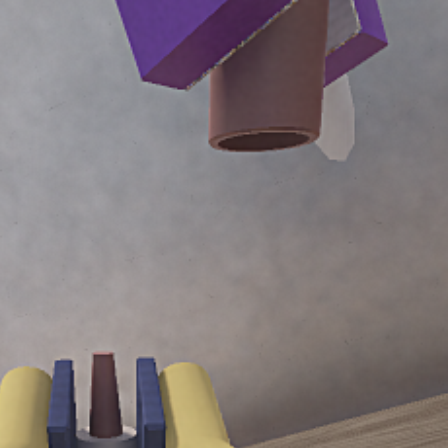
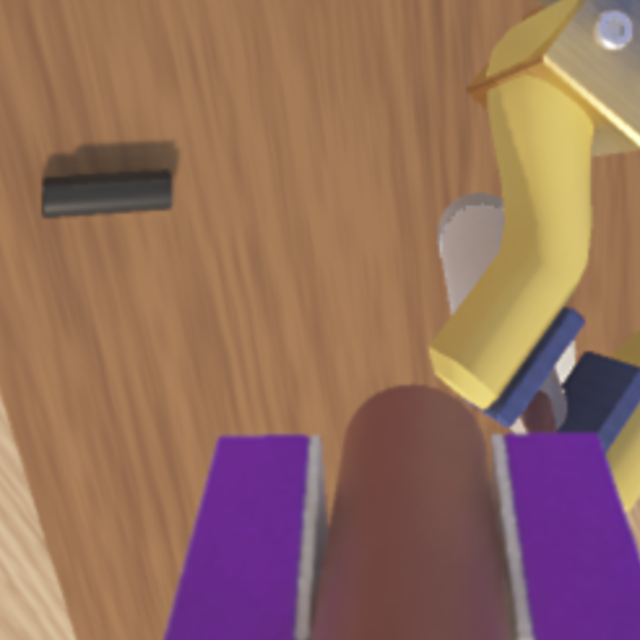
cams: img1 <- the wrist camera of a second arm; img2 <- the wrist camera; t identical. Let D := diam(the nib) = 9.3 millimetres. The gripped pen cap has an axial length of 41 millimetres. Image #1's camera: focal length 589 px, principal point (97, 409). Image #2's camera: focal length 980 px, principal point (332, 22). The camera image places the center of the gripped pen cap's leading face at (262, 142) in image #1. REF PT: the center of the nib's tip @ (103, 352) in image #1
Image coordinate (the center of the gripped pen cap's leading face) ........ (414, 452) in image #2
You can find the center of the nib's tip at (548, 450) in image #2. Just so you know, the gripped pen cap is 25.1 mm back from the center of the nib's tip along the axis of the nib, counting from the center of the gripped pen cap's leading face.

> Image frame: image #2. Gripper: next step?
Shift the gripped pen cap 13 mm right and 16 mm farther from the camera. Then push it straight on.
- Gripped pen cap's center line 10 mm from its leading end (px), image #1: (267, 51)
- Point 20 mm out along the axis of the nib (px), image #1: (96, 192)
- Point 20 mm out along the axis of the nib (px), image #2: (581, 556)
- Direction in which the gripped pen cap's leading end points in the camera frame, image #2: [0.09, -0.07, 0.99]
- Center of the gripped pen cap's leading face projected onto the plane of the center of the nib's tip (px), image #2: (409, 343)
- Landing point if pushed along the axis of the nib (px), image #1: (257, 345)
